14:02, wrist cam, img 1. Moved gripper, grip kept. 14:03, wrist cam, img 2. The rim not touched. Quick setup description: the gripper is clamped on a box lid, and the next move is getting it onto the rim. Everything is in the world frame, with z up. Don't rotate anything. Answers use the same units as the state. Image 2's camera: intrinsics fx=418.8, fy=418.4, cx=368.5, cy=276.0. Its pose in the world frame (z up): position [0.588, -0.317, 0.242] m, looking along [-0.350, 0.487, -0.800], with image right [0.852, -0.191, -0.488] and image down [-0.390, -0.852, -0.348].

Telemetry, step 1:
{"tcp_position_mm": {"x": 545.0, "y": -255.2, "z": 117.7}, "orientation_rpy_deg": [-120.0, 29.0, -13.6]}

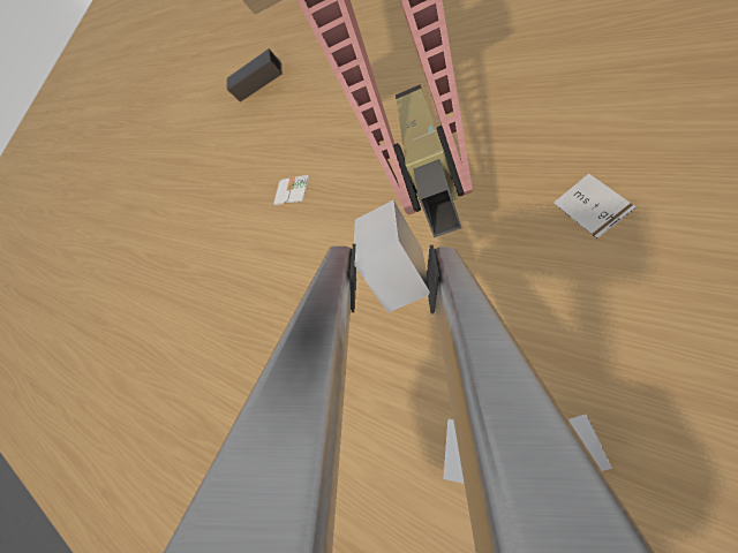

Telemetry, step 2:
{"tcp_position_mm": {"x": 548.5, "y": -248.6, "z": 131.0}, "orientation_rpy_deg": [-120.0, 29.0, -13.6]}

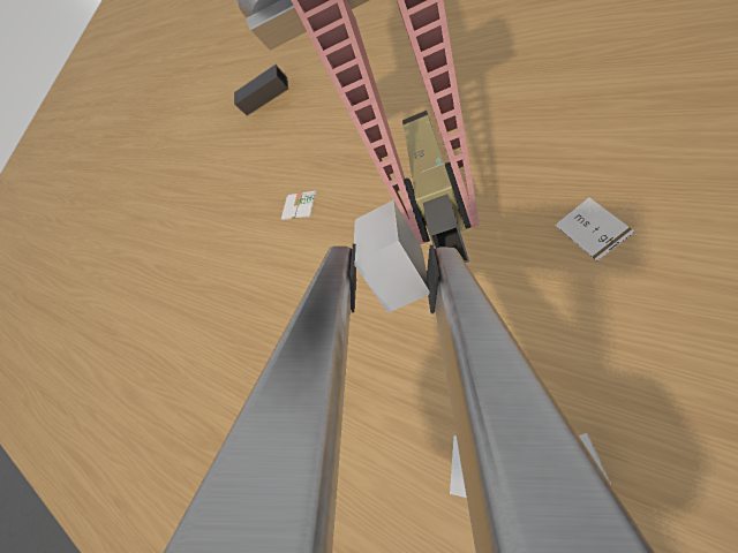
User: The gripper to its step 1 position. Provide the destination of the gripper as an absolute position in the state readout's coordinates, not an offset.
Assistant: {"x": 545.0, "y": -255.2, "z": 117.7}
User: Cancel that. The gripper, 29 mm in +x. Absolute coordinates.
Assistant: {"x": 577.5, "y": -248.6, "z": 131.0}
